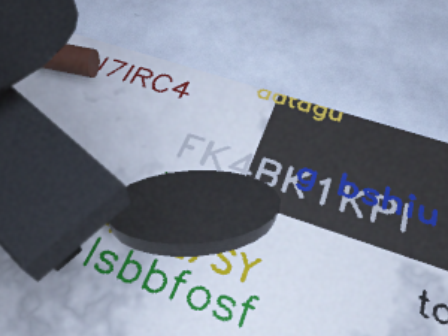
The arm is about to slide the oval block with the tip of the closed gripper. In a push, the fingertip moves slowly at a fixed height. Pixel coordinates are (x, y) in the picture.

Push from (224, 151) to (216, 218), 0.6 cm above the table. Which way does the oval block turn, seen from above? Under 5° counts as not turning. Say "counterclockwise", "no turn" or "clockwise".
clockwise
